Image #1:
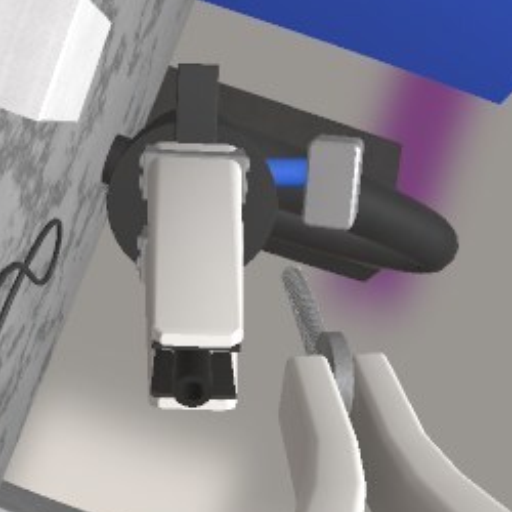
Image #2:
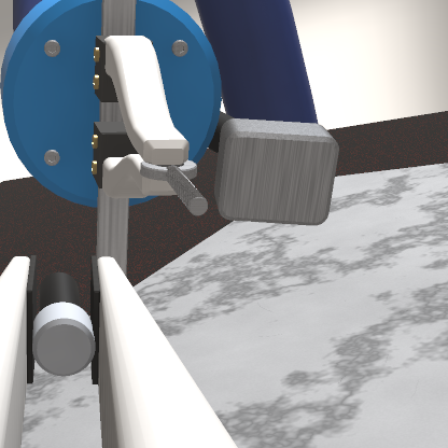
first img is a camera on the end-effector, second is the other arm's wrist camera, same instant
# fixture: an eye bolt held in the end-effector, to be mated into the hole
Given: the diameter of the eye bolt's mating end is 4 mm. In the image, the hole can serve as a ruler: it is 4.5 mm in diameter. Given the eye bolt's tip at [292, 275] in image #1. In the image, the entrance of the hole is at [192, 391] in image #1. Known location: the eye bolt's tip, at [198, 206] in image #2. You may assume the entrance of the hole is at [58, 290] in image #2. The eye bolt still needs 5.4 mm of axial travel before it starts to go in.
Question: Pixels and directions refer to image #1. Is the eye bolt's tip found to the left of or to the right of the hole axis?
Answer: Right
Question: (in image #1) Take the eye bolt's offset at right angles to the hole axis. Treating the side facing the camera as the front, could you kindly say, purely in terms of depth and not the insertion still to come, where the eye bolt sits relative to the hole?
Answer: In front of it
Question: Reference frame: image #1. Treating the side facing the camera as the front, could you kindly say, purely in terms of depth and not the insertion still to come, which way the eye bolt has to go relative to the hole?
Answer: Toward the back
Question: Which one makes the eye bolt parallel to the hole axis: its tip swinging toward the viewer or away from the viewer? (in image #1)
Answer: Away
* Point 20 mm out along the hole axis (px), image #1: [192, 455]
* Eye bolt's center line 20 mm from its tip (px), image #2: [178, 181]
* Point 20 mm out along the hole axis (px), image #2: [55, 259]
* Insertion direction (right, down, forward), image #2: [0.04, 0.35, -0.94]
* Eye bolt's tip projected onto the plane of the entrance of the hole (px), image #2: [203, 213]
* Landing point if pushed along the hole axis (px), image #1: [287, 263]
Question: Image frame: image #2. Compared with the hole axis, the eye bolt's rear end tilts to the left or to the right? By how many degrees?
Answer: 2° left
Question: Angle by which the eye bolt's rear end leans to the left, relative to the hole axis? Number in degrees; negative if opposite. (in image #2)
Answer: +2
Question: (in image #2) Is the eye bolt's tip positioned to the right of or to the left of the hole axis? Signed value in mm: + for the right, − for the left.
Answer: +31.5
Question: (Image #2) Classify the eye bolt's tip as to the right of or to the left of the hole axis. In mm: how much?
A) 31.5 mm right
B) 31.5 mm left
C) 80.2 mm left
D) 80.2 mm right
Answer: A
